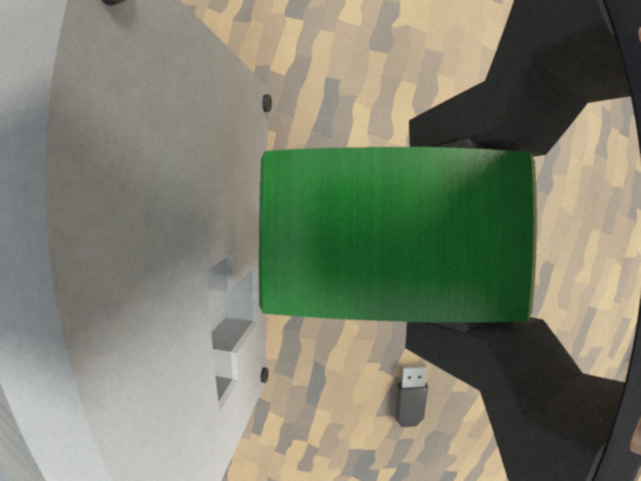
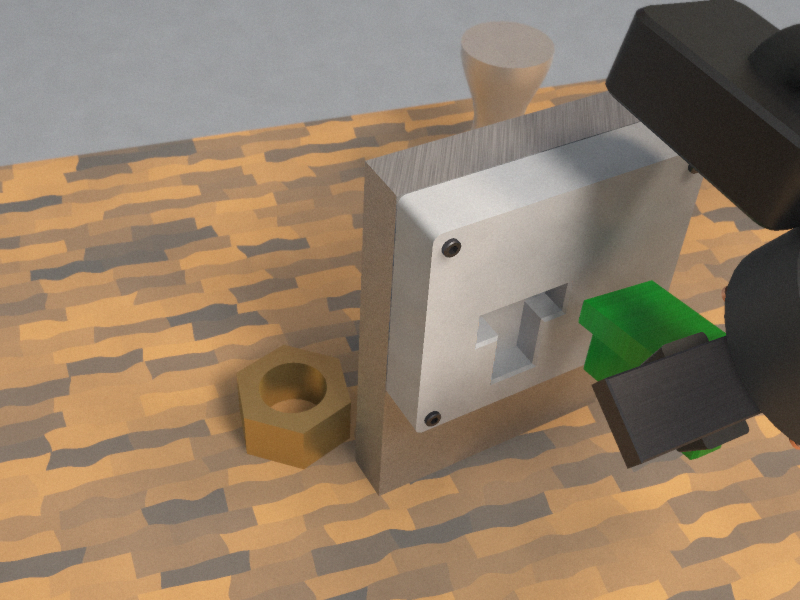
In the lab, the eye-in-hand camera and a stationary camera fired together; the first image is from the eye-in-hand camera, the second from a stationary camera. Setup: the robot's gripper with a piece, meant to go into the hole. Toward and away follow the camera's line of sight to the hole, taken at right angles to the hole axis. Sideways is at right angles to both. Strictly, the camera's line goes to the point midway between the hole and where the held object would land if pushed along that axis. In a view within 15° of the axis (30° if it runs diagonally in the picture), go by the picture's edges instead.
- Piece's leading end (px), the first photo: (281, 232)
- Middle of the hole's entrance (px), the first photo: (238, 316)
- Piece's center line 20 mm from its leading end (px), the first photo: (378, 233)
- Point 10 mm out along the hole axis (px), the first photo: (277, 321)
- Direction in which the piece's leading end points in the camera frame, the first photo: [-0.98, -0.02, 0.19]
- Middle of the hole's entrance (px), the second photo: (520, 338)
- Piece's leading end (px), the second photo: (605, 325)
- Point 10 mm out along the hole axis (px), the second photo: (539, 359)
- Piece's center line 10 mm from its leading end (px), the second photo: (627, 343)
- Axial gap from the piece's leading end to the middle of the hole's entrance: 11.8 mm
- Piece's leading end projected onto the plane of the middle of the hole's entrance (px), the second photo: (581, 302)
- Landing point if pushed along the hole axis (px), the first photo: (227, 229)

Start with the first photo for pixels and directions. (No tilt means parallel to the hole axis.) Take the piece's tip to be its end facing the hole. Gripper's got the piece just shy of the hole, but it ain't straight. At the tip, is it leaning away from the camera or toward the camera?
Away

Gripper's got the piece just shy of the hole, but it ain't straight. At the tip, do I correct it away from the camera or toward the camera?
Toward

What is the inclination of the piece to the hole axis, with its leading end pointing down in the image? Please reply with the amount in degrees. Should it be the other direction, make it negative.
1

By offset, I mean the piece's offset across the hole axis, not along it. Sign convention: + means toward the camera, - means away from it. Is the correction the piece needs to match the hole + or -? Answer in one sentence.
The correction is -.

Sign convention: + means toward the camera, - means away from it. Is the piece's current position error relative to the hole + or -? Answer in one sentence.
The error is +.

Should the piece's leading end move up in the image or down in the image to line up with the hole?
Down

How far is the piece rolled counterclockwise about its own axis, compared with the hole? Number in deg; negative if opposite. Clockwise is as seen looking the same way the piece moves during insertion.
-9

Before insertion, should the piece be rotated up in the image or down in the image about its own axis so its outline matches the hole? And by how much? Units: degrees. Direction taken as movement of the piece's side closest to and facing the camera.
9° down
